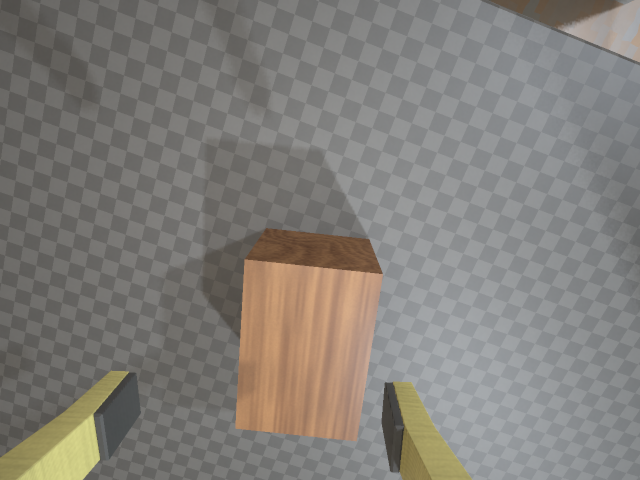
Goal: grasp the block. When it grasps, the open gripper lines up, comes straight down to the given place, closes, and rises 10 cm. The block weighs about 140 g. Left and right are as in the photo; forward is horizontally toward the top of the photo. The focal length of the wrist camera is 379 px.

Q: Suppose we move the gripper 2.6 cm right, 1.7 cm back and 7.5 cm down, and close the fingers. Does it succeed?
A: No

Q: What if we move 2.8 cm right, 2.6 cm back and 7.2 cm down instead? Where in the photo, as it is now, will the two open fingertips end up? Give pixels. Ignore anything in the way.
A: (275, 343) and (419, 349)
